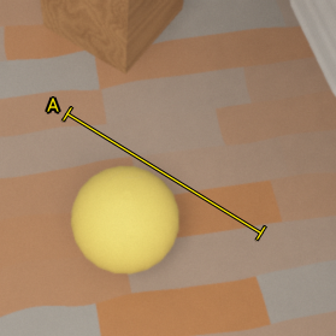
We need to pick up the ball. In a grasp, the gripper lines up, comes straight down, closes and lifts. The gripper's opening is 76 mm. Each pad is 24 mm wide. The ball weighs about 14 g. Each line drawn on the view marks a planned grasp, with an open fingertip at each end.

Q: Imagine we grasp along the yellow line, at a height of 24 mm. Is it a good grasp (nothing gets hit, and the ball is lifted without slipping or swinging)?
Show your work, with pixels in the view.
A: Open fingertips: [67, 113] and [260, 233]
Way in: clear.
The fingers overlap it by 10 mm from their tips.
They meet a corner or a slope.
That's too steep for friction to hold.
Answer: No
